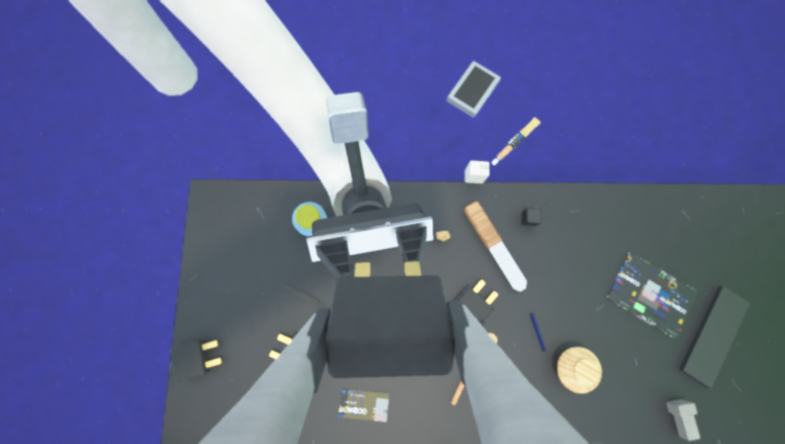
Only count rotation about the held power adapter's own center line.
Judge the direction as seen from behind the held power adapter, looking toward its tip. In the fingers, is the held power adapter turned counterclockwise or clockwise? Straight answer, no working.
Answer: Clockwise

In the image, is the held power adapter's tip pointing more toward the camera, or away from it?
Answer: Away

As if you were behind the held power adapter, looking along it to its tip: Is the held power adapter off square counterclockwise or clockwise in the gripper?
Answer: Clockwise

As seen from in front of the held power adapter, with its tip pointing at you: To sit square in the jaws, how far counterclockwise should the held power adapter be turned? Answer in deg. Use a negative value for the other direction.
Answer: -4

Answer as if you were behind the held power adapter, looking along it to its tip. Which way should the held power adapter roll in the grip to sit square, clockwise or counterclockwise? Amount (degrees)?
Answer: 4° counterclockwise
